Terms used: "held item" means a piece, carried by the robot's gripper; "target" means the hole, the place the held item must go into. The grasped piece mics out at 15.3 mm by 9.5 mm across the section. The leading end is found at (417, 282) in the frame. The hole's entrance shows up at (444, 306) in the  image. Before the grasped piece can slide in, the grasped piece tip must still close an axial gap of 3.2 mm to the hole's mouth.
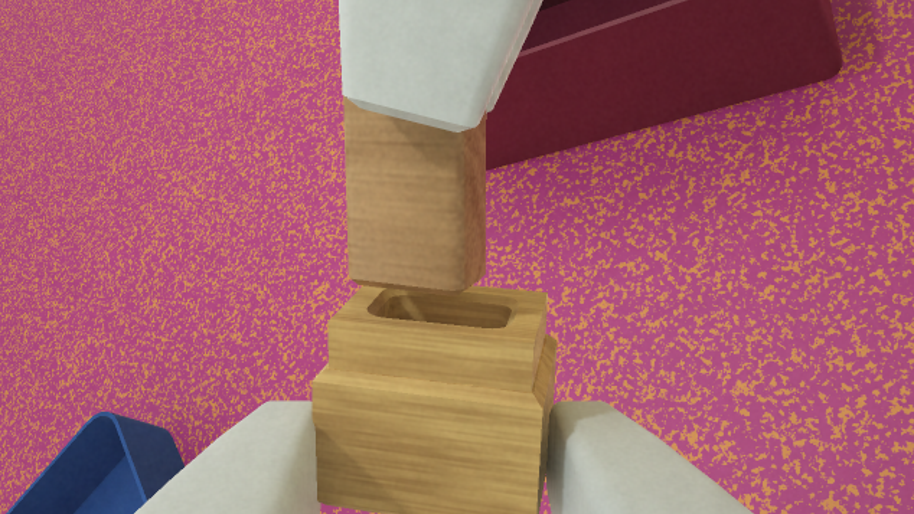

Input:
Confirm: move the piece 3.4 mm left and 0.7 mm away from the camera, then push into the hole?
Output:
No. That move goes the wrong way. Tilt the piece's back end 2 degrees towards the camera, pivoting on its leading end. Twist it 12 degrees counterclockwise, as seen from its back end. Move the piece 3.4 mm right and 0.7 mm away from the camera. Then push it straight in.
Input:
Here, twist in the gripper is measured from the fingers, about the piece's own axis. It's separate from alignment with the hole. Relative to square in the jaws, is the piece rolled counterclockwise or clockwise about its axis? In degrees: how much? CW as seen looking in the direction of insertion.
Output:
16 degrees clockwise
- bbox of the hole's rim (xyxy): [370, 287, 514, 327]
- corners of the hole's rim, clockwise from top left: (392, 287), (514, 299), (503, 327), (370, 313)
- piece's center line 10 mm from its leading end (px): (416, 201)
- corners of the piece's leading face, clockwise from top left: (354, 284), (382, 269), (480, 279), (456, 296)
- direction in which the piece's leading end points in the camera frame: [0.01, 0.98, 0.19]
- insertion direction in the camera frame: [-0.02, 0.97, 0.23]
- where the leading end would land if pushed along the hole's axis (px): (416, 307)
